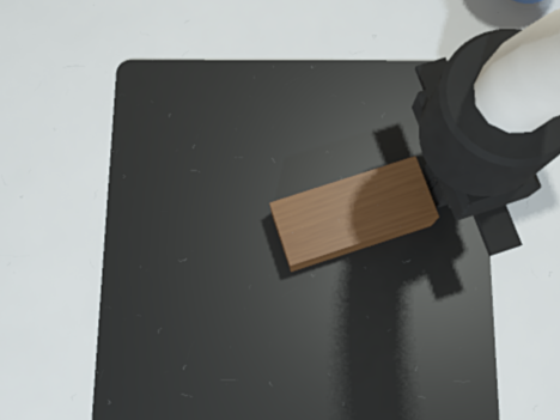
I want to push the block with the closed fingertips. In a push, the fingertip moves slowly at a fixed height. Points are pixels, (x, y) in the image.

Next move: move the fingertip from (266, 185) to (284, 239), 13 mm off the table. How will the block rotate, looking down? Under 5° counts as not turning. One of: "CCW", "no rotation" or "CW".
CCW
